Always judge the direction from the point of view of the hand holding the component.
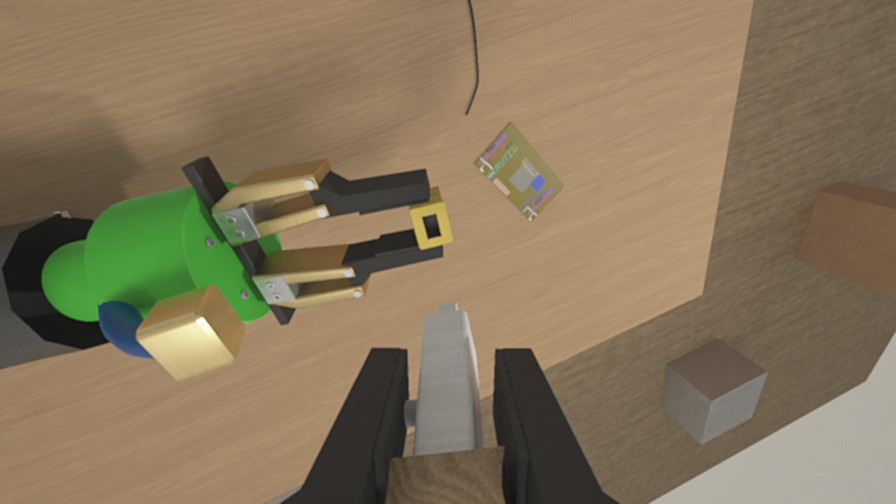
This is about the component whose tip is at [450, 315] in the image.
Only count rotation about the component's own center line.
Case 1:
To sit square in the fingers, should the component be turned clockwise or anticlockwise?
Clockwise
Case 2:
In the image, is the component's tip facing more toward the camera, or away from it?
Away
